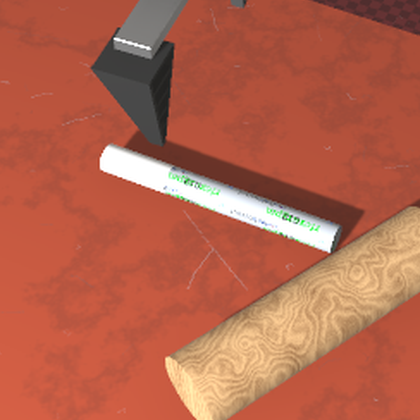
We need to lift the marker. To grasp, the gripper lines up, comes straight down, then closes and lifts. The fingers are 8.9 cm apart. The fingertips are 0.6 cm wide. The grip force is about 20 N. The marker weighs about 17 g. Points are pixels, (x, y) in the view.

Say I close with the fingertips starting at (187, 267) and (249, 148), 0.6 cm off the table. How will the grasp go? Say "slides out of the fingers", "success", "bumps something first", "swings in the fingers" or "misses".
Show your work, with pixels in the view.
Way in: clear.
The fingers overlap it by 1.0 cm from their tips.
Width at the pads: 1.5 cm
Once gripped, the pads press on it head-on.
Weight: about 17 g
Center of mass: (218, 197), 0.2 cm horizontally from the middle of where it's gripped
The pads can hold that.
Answer: success
